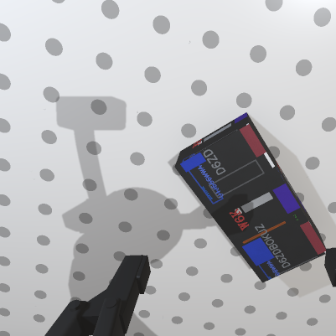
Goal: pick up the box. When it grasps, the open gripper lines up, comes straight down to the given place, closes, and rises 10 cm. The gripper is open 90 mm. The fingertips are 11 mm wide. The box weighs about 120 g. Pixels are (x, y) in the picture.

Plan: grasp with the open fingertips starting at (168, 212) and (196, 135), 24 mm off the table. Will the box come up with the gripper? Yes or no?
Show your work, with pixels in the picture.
Way in: clear.
The fingers overlap it by 14 mm from their tips.
They meet a corner or a slope.
That's too steep for friction to hold.
Answer: No
